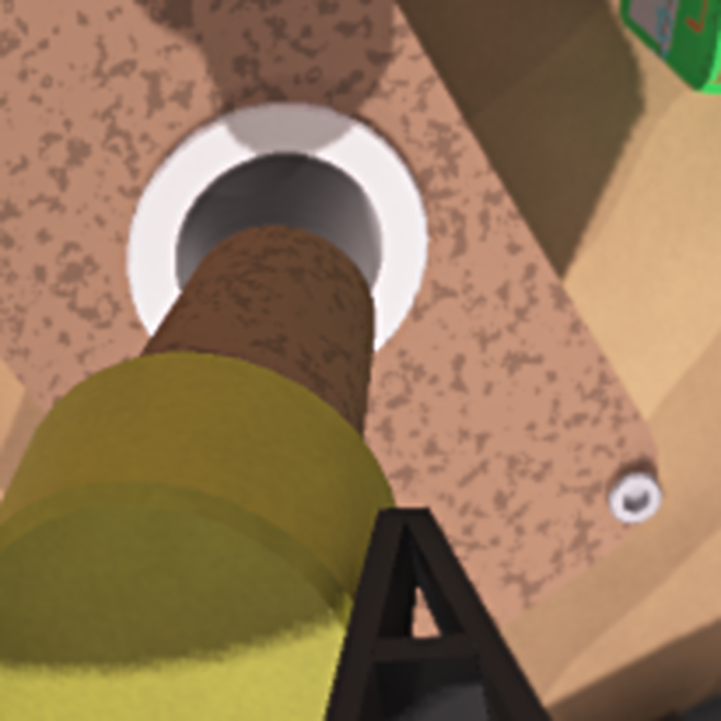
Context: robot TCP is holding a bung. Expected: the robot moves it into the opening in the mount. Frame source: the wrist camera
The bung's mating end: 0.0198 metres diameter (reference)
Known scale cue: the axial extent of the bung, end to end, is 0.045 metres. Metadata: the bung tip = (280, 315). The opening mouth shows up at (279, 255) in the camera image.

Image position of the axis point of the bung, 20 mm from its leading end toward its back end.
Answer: (233, 449)

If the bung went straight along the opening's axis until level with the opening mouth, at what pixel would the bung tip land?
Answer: (253, 215)

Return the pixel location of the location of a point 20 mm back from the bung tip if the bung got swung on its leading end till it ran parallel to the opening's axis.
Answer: (313, 427)

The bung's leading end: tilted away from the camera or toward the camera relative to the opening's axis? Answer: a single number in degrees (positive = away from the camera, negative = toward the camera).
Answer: 0

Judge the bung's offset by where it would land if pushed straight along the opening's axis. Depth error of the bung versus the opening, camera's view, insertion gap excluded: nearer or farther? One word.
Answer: nearer

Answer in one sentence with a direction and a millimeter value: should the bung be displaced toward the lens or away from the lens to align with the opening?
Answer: It should be displaced 4.7 mm away from the lens.

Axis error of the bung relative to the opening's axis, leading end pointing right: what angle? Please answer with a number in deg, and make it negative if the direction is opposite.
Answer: 18

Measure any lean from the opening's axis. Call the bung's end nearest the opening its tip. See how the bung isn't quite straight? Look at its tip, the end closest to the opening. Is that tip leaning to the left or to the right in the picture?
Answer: Right

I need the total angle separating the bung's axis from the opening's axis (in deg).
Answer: 18
